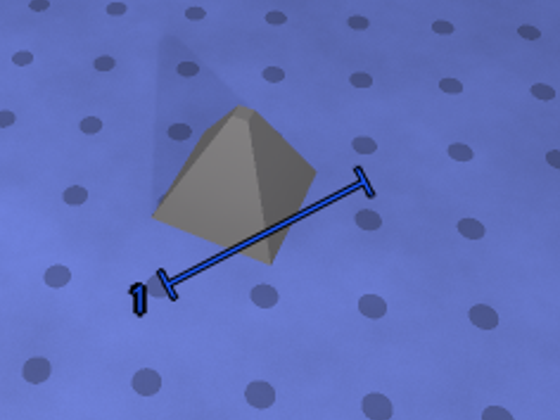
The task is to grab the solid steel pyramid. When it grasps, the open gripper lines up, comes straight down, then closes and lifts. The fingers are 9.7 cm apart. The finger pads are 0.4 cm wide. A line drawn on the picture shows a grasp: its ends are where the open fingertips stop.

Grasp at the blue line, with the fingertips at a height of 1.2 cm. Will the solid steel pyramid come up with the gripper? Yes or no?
No
